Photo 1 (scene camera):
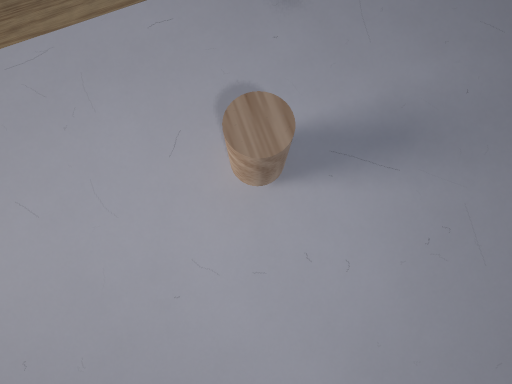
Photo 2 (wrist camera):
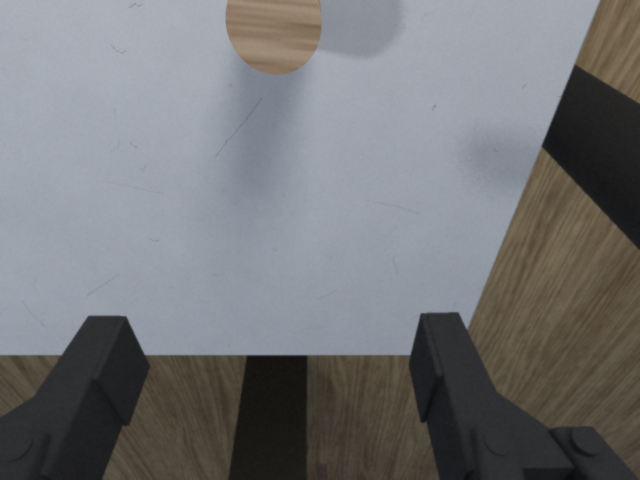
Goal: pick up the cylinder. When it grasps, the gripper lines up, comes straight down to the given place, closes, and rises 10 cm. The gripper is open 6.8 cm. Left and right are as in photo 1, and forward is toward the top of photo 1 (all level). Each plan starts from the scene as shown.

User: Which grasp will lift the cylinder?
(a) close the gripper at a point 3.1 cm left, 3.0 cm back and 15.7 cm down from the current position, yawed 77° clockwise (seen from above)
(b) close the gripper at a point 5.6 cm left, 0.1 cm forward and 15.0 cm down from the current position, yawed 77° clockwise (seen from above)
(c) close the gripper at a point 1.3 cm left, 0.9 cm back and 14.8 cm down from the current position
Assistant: (a)

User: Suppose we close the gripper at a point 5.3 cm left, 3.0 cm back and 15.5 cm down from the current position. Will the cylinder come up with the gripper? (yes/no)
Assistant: yes

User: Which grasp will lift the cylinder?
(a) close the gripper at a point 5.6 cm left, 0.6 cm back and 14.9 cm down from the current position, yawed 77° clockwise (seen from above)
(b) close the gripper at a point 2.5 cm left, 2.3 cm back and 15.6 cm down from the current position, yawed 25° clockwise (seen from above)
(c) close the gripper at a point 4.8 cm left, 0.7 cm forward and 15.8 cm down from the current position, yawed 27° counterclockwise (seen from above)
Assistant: (b)
